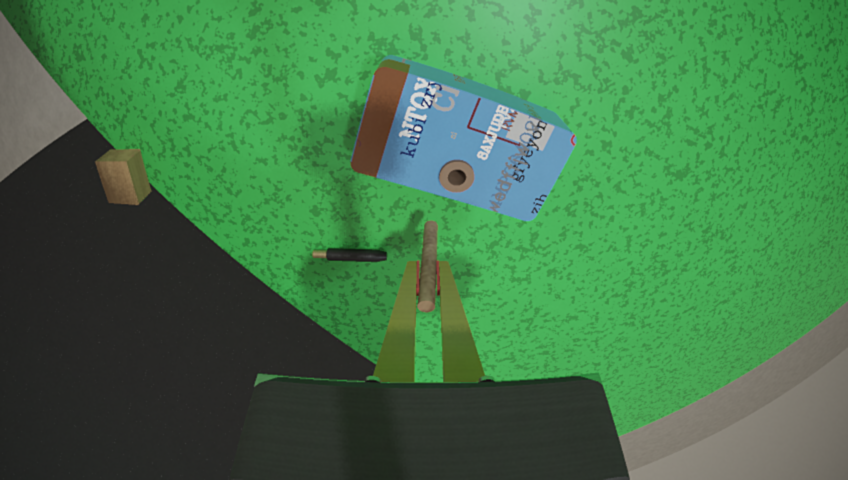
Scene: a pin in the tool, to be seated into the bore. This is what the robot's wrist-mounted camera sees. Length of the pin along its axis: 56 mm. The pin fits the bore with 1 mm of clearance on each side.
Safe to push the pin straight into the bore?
No. Swing the pin's rear end 2° right, pivoting on its leading end. Move the pin 15 mm right and 26 mm to the near side. Then guide it straight in.
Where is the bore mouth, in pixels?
[457, 177]
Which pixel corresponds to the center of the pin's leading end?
[430, 226]
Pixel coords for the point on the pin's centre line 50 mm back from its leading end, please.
[426, 296]
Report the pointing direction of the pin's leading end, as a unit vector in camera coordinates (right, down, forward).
[0.05, -0.62, 0.78]
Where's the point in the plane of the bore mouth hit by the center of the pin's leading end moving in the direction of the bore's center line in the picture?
[430, 222]
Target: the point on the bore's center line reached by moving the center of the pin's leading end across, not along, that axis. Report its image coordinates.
[457, 180]
